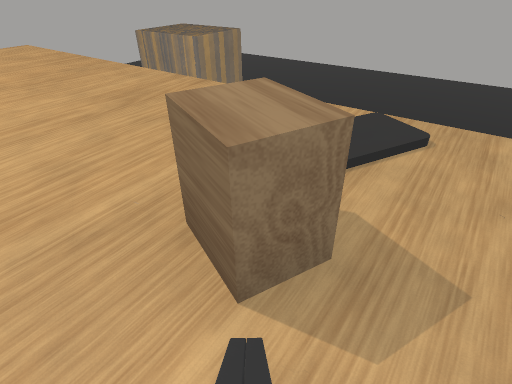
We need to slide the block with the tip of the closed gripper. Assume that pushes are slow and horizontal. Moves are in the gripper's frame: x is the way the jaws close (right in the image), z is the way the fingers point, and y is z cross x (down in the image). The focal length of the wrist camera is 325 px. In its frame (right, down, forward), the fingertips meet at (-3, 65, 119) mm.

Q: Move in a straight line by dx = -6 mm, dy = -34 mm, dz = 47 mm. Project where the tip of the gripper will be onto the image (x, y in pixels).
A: (235, 256)

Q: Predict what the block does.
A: It slides, and turns clockwise by about 10° (seen from above).
